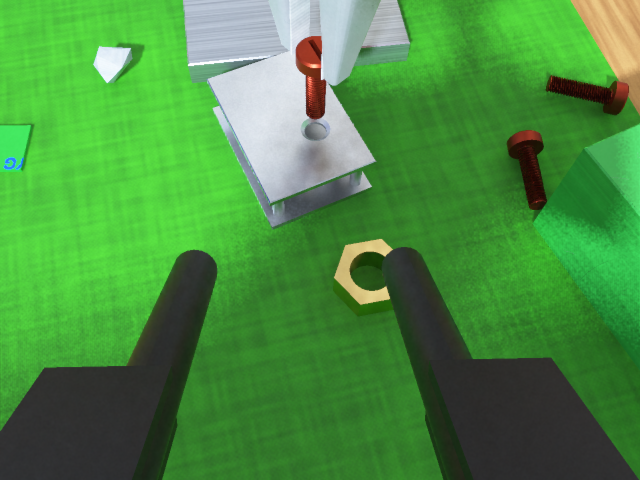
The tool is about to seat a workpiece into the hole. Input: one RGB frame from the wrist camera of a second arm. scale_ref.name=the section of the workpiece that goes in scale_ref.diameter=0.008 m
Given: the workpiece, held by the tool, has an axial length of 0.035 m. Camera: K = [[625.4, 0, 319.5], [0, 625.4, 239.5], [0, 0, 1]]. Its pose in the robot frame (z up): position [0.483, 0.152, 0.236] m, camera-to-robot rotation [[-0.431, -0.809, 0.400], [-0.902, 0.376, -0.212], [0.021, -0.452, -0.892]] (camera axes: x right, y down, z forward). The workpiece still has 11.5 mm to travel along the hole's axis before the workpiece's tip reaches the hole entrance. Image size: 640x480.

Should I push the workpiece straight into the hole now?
Yes. It's lined up and straight, so push it straight in.

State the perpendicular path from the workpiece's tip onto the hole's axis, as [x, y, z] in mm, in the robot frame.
[0.1, -0.3, 0.0]

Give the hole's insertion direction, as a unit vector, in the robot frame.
[0.00, 0.00, -1.00]

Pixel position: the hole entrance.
(315, 129)

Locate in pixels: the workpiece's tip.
(315, 112)

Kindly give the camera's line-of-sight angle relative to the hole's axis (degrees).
37

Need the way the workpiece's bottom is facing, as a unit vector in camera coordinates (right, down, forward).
[-0.02, 0.45, 0.89]

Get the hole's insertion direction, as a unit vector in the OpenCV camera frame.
[-0.02, 0.45, 0.89]

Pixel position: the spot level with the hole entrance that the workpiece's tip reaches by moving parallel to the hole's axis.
(314, 129)
